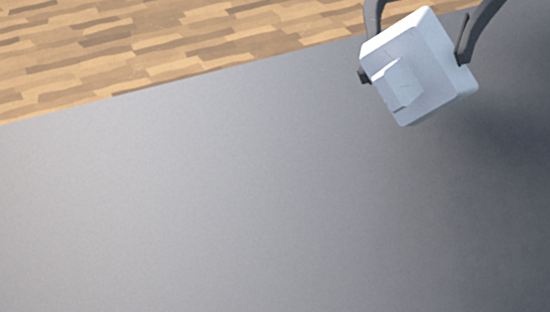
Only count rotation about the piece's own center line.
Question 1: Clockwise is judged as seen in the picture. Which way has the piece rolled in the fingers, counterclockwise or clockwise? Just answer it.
counterclockwise

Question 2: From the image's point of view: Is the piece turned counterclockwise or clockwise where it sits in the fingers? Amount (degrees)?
counterclockwise, 18.9°

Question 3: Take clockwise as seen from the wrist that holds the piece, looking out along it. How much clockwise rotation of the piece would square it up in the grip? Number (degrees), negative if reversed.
-18.9

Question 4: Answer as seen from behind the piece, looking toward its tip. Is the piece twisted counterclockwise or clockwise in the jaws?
clockwise

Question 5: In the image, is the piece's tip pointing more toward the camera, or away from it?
toward
